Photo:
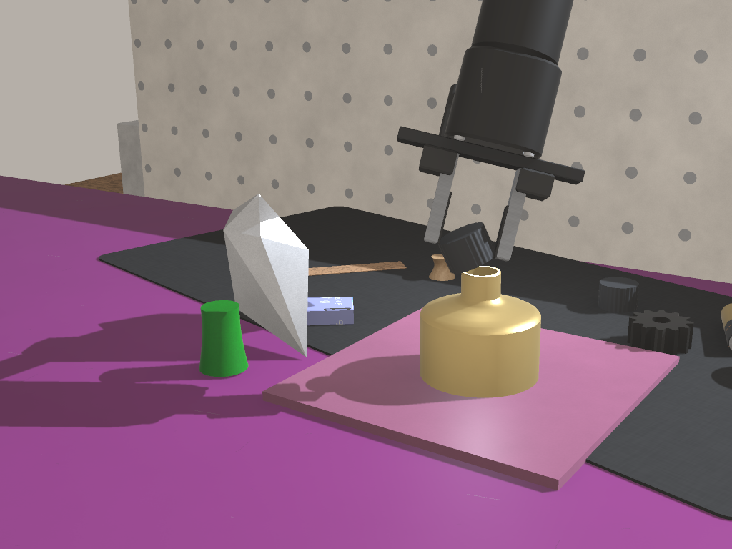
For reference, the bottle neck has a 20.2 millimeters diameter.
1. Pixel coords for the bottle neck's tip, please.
[481, 271]

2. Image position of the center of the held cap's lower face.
[473, 262]

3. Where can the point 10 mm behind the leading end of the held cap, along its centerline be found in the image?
[465, 244]

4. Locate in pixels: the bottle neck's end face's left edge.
[462, 270]

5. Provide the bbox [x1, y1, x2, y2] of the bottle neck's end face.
[462, 265, 500, 276]

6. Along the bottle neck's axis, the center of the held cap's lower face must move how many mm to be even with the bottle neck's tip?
7.3 mm

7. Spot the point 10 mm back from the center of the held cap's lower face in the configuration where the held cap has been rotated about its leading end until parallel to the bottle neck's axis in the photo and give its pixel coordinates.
[473, 242]

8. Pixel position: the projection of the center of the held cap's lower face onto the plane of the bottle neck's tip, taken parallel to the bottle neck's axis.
[472, 276]

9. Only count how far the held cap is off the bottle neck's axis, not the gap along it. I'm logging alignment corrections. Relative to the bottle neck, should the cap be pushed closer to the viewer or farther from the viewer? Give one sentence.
It should be pushed farther from the viewer.

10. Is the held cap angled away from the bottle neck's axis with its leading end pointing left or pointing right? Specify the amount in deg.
24° right

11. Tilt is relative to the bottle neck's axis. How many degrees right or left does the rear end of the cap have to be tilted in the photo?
24° right.

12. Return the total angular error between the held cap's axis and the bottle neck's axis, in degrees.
24
